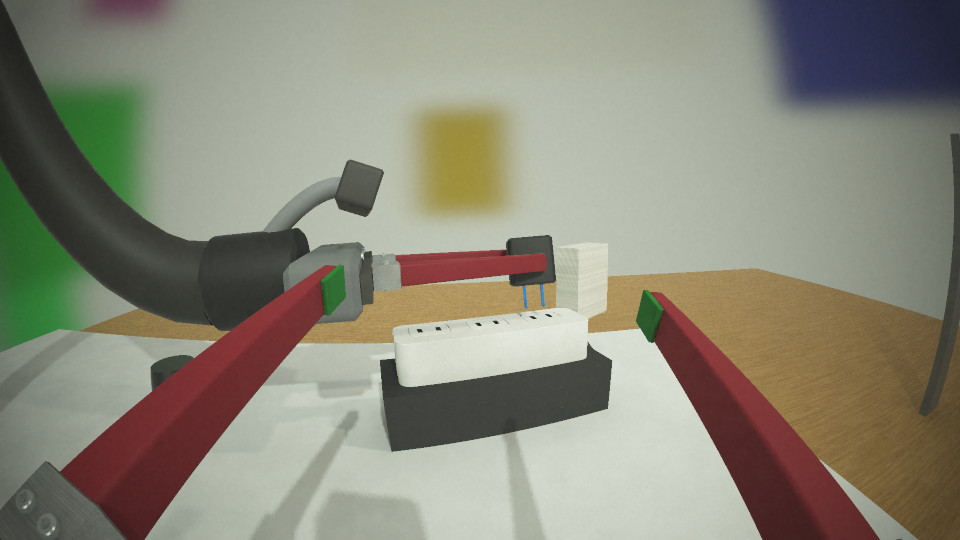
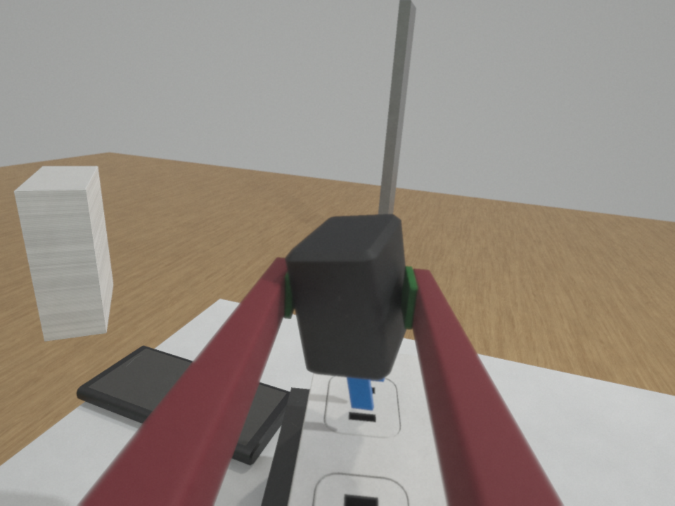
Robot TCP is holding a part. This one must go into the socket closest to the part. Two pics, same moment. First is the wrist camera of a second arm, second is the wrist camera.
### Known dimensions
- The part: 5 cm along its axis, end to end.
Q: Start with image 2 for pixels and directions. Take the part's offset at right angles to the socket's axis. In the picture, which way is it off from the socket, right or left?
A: right
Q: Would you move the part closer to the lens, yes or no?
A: No
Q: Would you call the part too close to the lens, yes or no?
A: Yes
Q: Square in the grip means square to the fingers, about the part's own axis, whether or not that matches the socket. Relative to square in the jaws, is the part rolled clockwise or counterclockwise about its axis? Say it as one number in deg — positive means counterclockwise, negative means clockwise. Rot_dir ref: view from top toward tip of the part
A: -16
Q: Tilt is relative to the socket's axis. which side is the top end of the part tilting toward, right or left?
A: left
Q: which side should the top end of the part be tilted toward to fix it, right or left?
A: right
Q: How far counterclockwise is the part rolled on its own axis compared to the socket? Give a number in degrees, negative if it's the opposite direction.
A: -16
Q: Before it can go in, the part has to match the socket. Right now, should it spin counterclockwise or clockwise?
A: counterclockwise
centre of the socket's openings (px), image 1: (540, 316)
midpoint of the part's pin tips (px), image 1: (534, 307)
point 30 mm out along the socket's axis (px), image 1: (540, 276)
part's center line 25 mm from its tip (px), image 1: (531, 272)
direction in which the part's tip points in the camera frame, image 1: [0.09, 1.00, -0.04]
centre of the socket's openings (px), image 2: (362, 402)
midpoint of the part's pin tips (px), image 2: (368, 394)
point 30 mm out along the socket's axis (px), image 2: (371, 317)
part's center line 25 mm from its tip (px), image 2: (358, 318)
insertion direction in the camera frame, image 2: [-0.06, 0.93, 0.35]
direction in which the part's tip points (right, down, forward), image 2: [0.14, 0.93, 0.34]
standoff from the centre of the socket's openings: 0.8 cm
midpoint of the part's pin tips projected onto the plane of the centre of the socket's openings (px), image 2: (366, 415)
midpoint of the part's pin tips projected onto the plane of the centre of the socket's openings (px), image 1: (534, 317)
